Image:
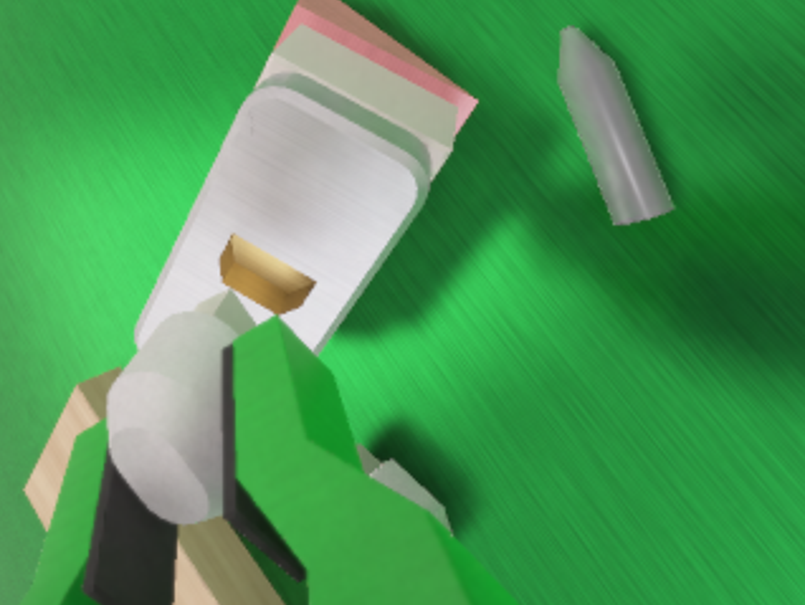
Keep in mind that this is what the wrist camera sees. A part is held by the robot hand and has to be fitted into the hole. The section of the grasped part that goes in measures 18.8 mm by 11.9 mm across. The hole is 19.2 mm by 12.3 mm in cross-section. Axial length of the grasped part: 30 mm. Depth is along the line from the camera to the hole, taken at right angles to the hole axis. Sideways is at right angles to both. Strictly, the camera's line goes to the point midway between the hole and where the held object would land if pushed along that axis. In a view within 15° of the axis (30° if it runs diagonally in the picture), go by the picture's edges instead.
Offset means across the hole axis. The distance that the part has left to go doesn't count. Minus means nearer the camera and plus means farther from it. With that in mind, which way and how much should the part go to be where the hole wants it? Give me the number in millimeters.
+4.2 mm
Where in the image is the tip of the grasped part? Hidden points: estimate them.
(236, 343)
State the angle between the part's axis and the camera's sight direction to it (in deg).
42
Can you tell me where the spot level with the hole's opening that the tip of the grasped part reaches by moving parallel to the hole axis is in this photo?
(275, 266)
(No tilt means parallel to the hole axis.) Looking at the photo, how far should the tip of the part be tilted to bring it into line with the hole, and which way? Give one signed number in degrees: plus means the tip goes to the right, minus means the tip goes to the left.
-2°
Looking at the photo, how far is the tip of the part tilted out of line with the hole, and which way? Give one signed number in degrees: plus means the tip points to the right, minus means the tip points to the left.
2°
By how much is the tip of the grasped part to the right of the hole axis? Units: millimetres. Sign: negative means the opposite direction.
1.2
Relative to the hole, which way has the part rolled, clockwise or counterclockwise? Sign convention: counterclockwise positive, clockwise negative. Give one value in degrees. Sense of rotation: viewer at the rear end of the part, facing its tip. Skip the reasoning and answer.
-29
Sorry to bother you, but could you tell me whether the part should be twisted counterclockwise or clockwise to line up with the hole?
Counterclockwise
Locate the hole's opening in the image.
(262, 278)
